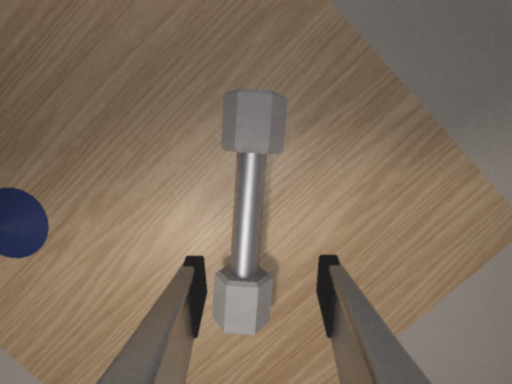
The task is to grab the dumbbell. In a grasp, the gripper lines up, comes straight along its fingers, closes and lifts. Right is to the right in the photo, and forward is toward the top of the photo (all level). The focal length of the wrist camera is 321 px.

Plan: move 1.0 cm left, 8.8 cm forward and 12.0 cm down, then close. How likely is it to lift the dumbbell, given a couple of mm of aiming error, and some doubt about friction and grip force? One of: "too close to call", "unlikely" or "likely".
unlikely

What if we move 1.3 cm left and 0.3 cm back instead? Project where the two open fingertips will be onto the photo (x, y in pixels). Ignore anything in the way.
(170, 281) and (280, 280)

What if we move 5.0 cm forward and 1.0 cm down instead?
(207, 138) and (316, 137)

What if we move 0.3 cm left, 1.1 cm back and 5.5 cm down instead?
(218, 253) and (293, 252)

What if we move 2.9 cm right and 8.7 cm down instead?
(273, 219) and (338, 218)
